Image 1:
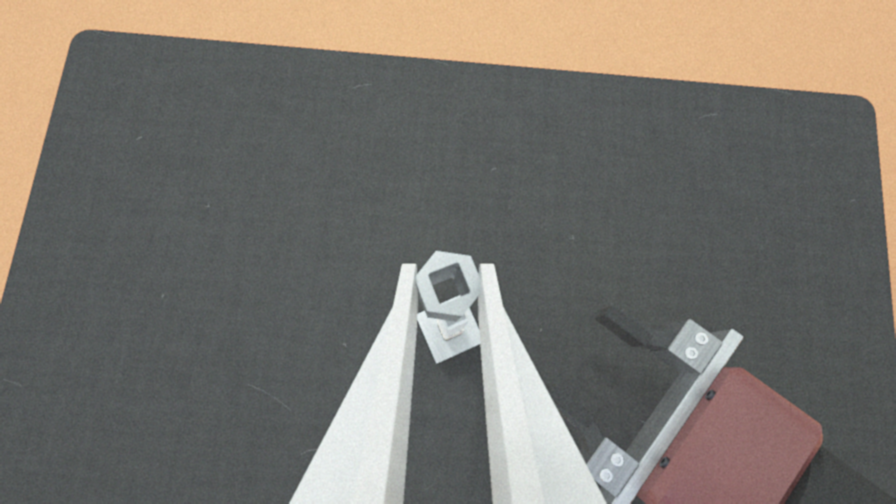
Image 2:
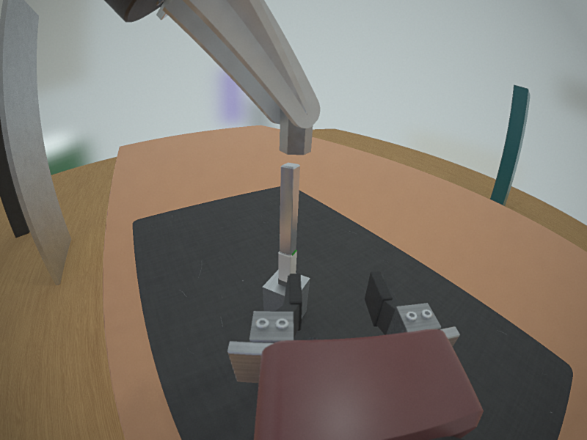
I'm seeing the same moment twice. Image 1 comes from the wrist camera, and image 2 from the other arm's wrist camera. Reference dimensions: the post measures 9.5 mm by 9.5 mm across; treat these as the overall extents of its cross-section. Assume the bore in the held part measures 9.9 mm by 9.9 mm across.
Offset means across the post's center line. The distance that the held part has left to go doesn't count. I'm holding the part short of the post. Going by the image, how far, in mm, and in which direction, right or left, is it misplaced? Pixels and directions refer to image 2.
3 mm, right

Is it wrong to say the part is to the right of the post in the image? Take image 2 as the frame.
No

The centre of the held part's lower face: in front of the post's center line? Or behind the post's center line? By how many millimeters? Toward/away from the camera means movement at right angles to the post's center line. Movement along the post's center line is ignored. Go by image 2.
6 mm behind

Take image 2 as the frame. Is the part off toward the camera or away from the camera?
away from the camera
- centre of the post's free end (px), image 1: (453, 313)
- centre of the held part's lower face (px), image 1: (445, 295)
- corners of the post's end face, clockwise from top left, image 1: (439, 308), (458, 299), (467, 318), (447, 327)
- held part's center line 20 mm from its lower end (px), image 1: (447, 288)
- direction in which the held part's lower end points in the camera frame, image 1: [-0.04, 0.19, 0.98]
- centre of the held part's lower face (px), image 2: (295, 151)
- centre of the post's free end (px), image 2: (290, 164)
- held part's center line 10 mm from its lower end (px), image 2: (295, 136)
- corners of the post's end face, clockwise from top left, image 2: (282, 165), (288, 162), (298, 164), (293, 167)
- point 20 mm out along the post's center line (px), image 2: (291, 133)
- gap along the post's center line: 7 mm
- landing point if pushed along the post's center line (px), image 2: (294, 162)
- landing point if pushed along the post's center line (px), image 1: (445, 297)
